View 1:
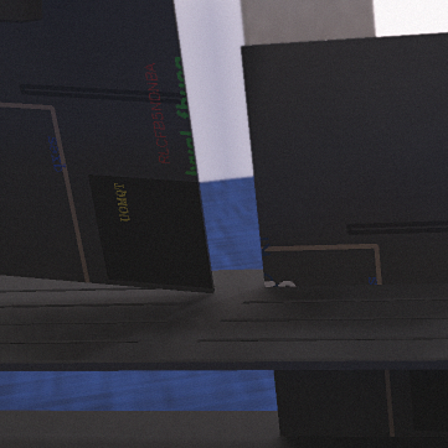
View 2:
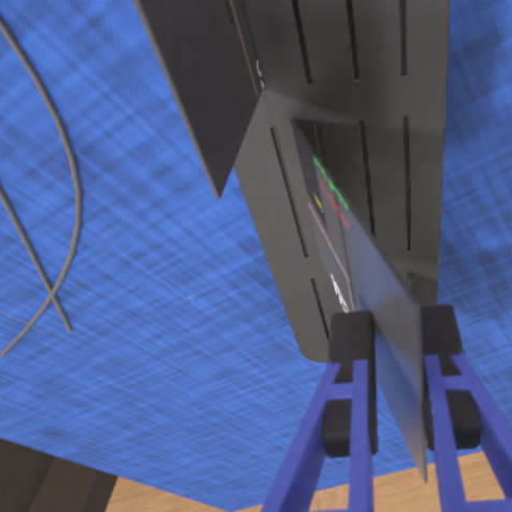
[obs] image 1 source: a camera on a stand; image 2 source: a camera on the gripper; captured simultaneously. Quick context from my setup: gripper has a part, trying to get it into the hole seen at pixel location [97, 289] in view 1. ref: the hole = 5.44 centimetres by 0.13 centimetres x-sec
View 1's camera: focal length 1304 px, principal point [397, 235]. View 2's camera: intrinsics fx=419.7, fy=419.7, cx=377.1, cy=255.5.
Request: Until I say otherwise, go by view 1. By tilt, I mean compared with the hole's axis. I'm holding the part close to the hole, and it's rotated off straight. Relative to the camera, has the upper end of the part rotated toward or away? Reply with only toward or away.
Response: toward
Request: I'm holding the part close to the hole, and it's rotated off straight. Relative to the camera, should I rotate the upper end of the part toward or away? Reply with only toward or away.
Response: away
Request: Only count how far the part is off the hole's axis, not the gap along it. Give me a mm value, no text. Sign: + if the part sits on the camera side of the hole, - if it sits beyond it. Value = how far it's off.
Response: 7
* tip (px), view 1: [95, 282]
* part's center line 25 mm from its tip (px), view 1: [75, 183]
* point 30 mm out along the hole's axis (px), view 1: [80, 156]
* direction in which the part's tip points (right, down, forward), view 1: [0.04, 0.84, 0.54]
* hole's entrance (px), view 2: [292, 201]
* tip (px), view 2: [308, 198]
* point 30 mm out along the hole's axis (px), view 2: [280, 263]
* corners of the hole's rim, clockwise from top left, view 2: [271, 131], [275, 131], [308, 255], [305, 256]
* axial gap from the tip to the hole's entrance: 3 mm
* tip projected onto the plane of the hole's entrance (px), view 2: [309, 192]
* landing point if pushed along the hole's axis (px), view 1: [97, 296]
